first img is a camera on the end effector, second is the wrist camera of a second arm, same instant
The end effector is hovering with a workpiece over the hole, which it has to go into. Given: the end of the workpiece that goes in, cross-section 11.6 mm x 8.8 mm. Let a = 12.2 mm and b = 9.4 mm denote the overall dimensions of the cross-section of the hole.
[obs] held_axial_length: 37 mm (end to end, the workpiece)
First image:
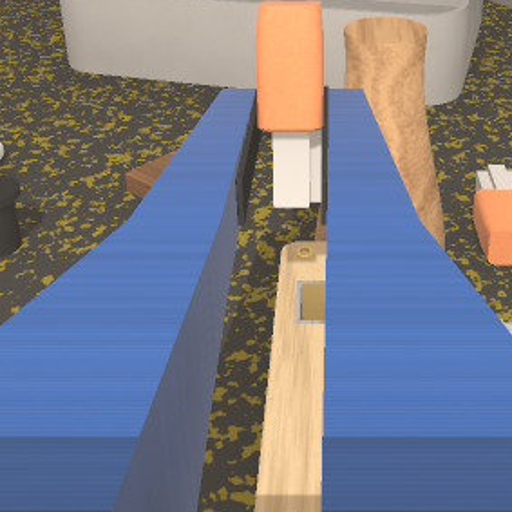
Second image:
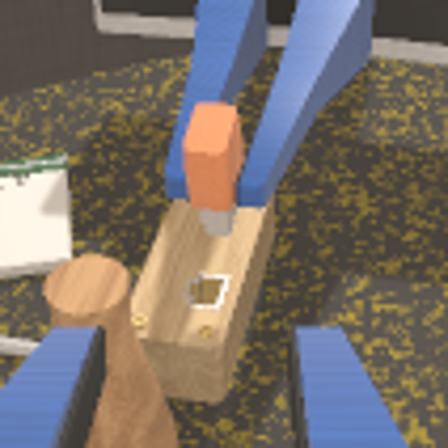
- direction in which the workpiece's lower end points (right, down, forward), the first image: [0.00, 0.98, 0.19]
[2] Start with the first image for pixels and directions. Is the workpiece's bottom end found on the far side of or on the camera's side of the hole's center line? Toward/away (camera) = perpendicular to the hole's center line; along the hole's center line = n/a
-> camera's side
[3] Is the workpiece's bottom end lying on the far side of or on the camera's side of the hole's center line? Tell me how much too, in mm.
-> 2.0 mm to the camera's side
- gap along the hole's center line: 25.7 mm
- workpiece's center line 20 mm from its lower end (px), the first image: x=291, y=96
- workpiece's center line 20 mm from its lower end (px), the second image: x=216, y=172
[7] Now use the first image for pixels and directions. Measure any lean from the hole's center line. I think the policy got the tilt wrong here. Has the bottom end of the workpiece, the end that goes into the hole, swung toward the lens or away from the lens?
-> toward
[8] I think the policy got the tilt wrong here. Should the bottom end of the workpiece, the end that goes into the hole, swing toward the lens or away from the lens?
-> away
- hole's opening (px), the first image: x=318, y=301
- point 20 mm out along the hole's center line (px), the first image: x=317, y=218
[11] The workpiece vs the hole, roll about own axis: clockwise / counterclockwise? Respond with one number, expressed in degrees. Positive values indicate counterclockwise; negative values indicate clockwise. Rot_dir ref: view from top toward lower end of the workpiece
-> 0
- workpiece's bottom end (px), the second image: x=222, y=219
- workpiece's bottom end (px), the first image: x=293, y=199
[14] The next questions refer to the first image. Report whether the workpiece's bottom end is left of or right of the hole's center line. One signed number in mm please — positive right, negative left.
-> -4.6
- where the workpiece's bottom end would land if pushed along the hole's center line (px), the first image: x=295, y=307
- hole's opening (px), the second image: x=208, y=291
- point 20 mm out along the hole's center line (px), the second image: x=205, y=238
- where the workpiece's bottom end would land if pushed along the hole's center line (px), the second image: x=225, y=288
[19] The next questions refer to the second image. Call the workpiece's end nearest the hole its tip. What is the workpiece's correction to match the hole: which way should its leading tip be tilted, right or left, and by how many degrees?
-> Left, 3 degrees
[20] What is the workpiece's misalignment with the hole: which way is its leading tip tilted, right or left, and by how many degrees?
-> Right, 3 degrees
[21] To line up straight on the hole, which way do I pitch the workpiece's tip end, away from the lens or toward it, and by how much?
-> Toward the lens, 13°
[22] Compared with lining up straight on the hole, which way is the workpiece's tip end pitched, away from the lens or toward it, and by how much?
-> Away from the lens, 13°
